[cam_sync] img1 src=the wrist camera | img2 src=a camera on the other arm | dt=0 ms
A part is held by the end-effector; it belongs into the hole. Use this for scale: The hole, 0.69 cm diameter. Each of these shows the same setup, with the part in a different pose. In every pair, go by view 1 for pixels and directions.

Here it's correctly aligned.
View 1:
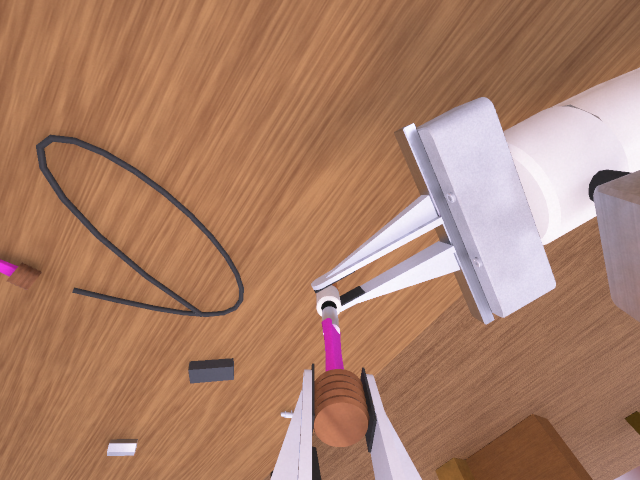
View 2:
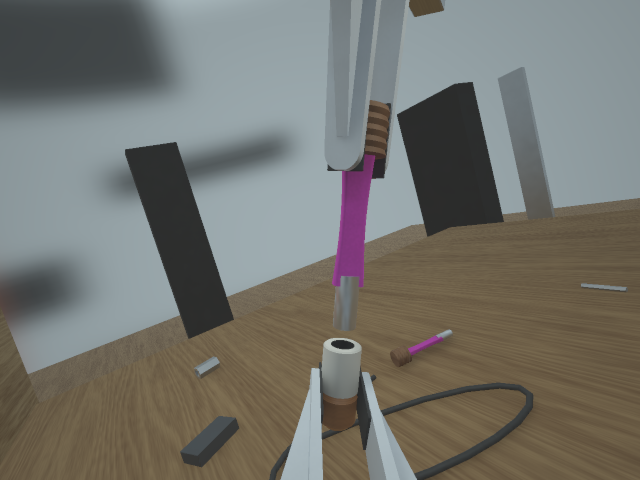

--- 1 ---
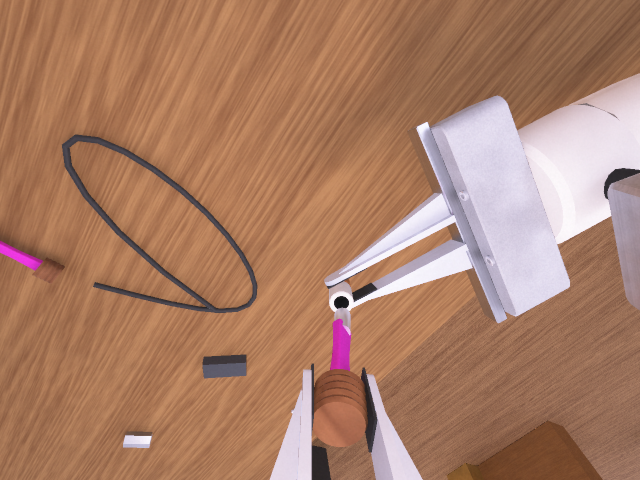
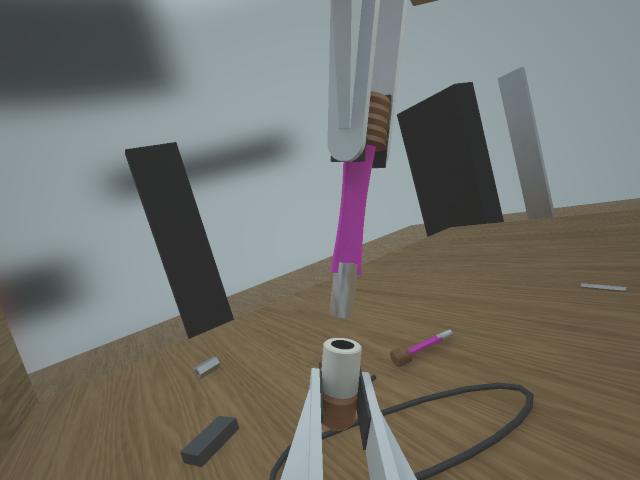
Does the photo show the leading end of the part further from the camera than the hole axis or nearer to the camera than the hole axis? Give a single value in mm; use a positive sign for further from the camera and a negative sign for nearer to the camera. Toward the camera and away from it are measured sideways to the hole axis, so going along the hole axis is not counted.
1.3

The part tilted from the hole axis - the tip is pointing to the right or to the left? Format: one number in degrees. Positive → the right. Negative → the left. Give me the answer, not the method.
3.7

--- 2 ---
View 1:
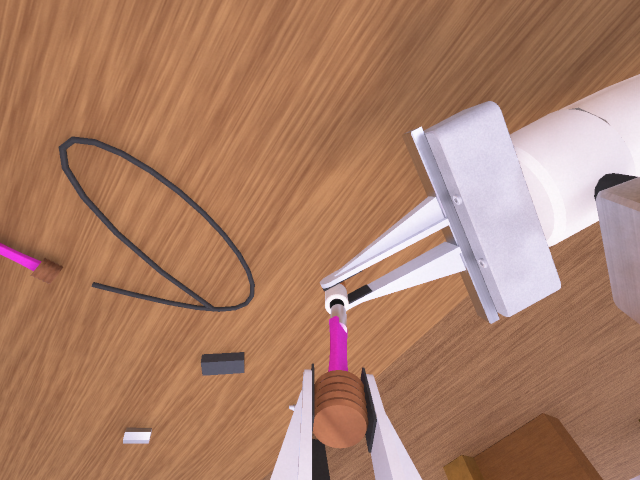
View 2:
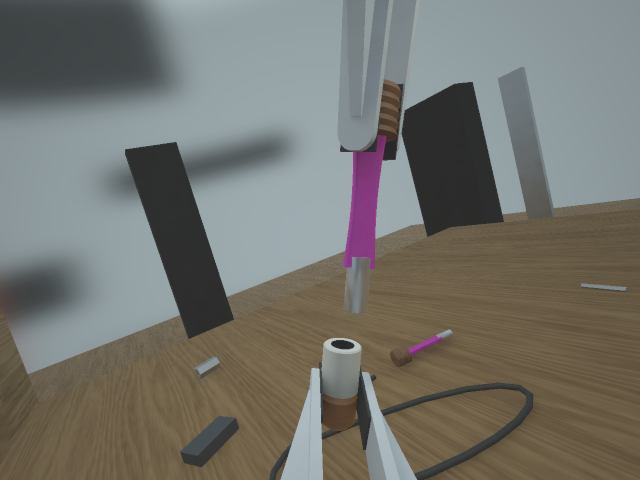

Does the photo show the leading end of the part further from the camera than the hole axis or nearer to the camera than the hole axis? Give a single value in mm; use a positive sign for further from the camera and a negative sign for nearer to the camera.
-2.9

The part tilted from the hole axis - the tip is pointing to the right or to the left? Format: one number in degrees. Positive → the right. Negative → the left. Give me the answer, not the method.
2.2

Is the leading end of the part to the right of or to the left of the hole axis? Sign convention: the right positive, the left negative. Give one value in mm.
0.4

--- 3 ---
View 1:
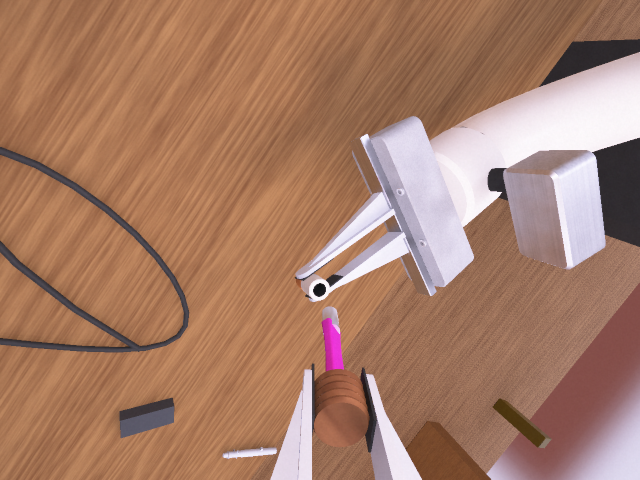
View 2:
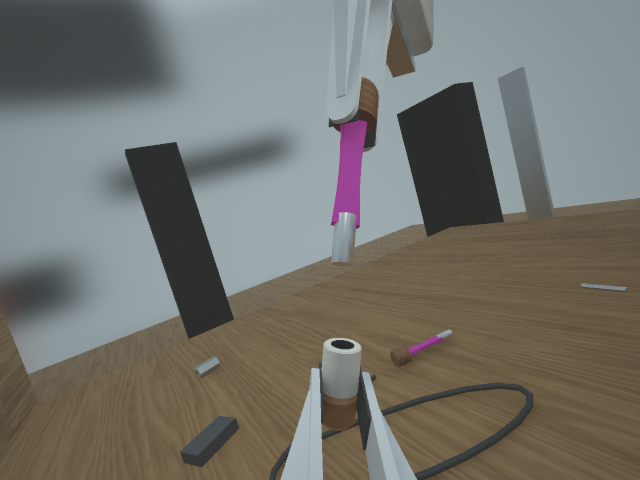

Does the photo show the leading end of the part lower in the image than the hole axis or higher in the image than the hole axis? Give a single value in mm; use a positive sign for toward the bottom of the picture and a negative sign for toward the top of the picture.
3.8

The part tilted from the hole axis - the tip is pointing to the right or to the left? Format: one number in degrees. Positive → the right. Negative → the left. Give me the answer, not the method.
19.3

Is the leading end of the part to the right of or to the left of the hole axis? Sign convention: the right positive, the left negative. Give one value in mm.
-3.9

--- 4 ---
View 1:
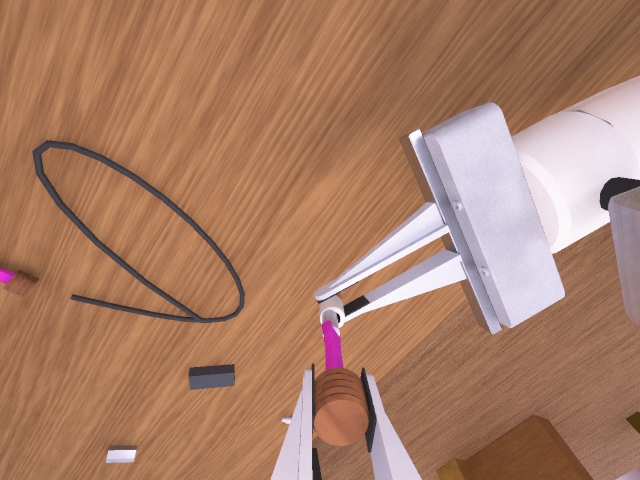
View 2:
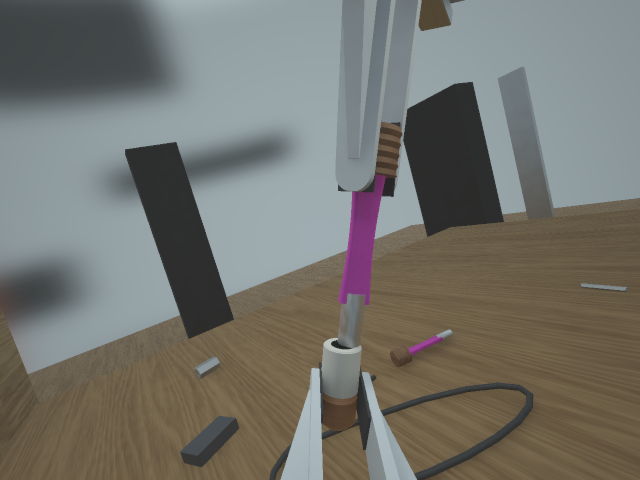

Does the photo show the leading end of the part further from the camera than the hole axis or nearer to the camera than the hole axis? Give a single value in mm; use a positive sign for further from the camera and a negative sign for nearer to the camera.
-1.5

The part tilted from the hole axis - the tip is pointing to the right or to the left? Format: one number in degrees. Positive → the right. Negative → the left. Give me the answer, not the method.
-0.3

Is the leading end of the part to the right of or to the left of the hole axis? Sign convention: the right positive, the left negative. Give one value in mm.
-1.3

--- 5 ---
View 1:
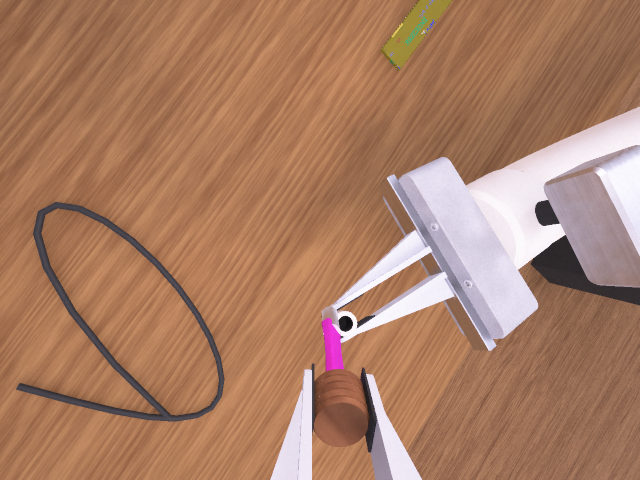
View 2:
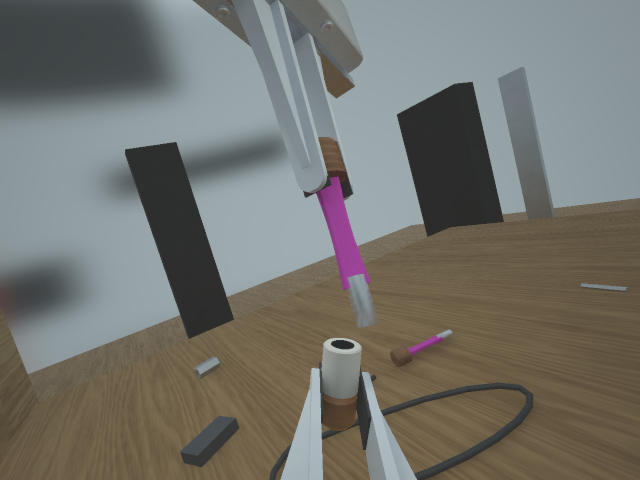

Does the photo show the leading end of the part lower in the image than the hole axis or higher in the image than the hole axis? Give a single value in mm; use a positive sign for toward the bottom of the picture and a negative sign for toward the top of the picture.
-4.6

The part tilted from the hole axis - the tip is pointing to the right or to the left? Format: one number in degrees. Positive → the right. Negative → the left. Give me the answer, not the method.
7.6

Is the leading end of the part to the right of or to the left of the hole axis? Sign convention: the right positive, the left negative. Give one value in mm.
-8.0
